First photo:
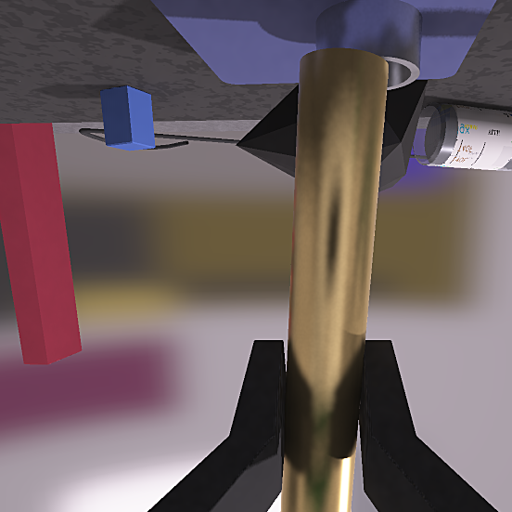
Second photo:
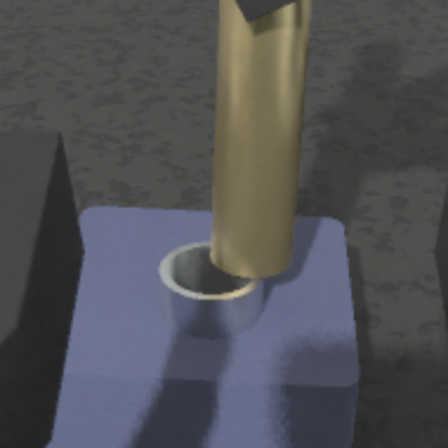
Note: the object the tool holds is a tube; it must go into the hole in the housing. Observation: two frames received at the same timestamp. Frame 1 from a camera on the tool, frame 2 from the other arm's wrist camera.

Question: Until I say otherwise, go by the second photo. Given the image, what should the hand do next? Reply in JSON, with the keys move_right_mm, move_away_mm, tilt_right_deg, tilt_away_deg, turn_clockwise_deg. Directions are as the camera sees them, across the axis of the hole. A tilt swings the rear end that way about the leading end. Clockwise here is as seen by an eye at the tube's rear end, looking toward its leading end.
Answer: {"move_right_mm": -8.8, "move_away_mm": -4.7, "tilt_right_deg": 0, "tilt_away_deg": -3, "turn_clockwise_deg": 0}
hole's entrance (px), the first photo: [367, 76]
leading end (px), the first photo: [344, 66]
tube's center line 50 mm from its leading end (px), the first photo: [328, 303]
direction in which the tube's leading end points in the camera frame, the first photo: [0.06, -0.97, -0.24]
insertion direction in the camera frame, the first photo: [0.00, -0.97, -0.24]
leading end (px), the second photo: [251, 256]
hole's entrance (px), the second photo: [211, 269]
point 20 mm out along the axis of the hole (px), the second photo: [214, 190]
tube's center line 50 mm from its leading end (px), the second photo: [263, 43]
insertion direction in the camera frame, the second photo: [-0.05, 0.89, 0.45]
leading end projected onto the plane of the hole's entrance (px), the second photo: [251, 259]
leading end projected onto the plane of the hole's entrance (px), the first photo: [344, 62]
